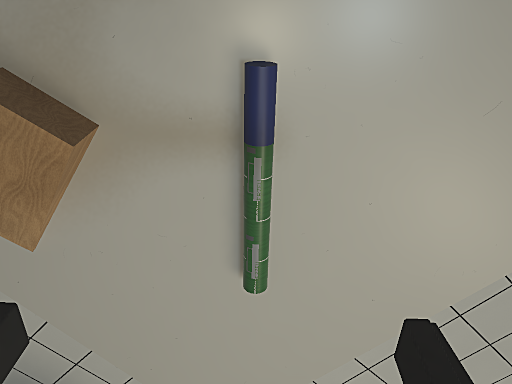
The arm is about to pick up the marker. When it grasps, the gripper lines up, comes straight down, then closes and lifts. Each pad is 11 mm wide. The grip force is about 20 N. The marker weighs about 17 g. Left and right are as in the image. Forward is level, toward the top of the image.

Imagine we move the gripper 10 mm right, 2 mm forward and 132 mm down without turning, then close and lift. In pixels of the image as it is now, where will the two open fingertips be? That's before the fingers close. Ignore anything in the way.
[175, 135] and [344, 141]

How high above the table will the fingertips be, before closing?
6 mm

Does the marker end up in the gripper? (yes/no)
yes

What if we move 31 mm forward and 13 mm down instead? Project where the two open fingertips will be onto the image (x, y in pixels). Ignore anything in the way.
[18, 187] and [403, 201]

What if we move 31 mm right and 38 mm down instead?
[180, 236] and [458, 247]

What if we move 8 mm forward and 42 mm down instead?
[87, 208] and [363, 218]
